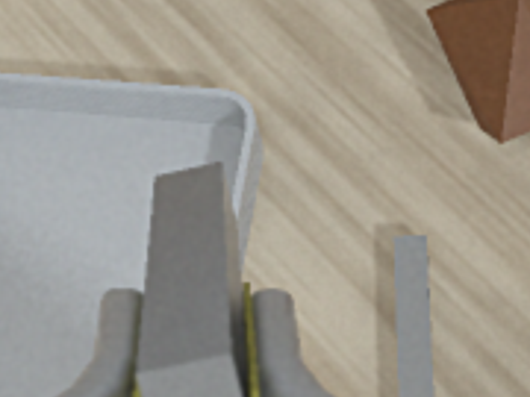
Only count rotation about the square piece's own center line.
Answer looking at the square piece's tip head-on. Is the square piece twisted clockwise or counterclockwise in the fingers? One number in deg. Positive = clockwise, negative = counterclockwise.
13.5
